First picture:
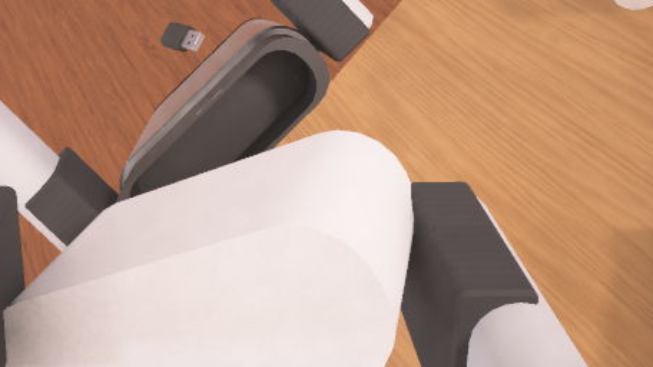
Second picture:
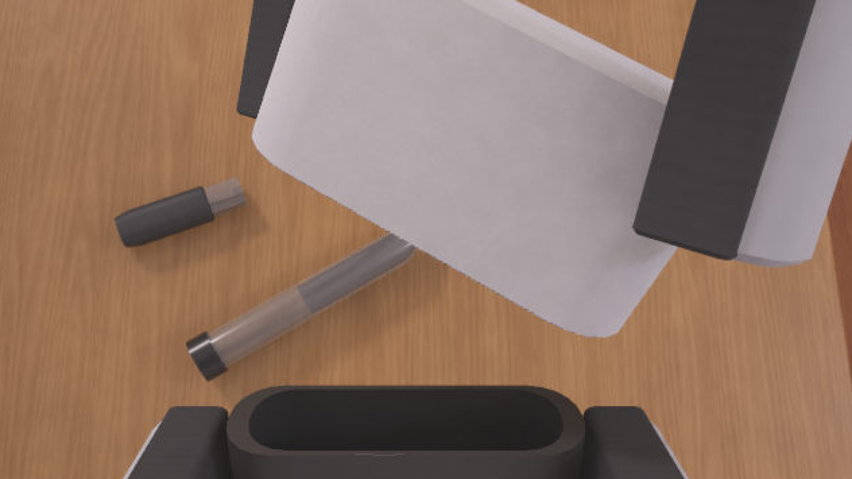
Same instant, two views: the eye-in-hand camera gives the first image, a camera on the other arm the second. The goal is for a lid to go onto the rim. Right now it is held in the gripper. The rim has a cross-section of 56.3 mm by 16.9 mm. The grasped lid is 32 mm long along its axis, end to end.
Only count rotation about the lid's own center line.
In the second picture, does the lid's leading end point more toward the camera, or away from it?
away
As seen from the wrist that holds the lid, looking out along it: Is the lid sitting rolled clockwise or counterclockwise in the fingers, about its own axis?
counterclockwise
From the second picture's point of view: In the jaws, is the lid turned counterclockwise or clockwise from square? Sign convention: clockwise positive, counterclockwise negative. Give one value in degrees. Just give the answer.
-27
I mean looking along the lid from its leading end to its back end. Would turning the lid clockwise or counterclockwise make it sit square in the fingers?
counterclockwise
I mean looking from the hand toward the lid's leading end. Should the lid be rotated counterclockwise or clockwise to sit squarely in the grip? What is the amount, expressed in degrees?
clockwise, 27°
